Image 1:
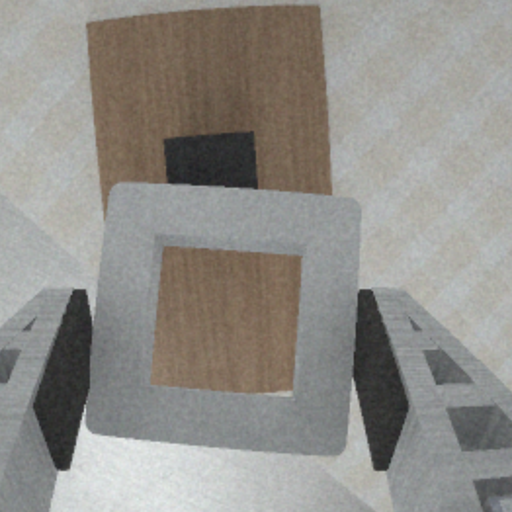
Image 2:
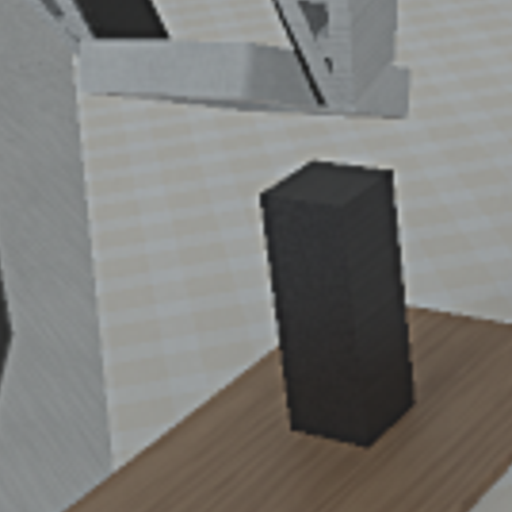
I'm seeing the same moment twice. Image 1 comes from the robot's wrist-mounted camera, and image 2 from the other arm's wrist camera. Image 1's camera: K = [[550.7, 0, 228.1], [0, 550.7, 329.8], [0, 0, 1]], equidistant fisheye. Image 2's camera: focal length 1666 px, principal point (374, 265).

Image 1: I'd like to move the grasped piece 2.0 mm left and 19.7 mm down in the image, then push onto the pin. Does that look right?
No. That move goes the wrong way. Swing the grasped piece's tail end 4 degrees right and 23 degrees down in the image, pivoting on its leading end. Turn it 9 degrees counterclockwise, as seen from its tail end. Move the grasped piece 2.0 mm left and 19.7 mm up in the image. Then push it straight on.
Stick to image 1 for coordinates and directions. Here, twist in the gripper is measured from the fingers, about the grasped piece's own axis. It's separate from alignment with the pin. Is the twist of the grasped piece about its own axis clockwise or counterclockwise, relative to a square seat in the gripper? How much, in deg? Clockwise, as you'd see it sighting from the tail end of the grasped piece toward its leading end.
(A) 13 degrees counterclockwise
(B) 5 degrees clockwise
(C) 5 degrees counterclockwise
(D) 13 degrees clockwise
B
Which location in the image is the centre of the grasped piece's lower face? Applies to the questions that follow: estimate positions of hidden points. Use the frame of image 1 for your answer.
(226, 319)
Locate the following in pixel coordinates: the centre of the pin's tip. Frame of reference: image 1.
(212, 178)
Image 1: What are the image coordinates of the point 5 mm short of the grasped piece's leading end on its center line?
(224, 316)
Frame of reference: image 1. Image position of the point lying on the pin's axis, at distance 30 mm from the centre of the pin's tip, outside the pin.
(212, 191)
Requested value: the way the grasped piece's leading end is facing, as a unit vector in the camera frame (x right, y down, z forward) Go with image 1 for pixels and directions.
[0.05, 0.08, 1.00]
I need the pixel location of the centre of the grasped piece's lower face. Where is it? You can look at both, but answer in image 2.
(243, 105)
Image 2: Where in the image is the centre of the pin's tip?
(326, 182)
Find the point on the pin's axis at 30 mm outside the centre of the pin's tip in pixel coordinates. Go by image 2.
(305, 3)
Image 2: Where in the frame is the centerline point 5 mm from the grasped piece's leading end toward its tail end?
(245, 72)
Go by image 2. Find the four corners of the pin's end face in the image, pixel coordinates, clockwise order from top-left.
(259, 194), (312, 159), (392, 170), (341, 206)
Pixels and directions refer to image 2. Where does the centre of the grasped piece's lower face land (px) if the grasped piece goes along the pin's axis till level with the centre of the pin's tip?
(259, 228)
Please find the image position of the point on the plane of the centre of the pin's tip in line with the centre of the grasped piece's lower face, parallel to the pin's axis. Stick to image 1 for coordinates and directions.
(223, 286)
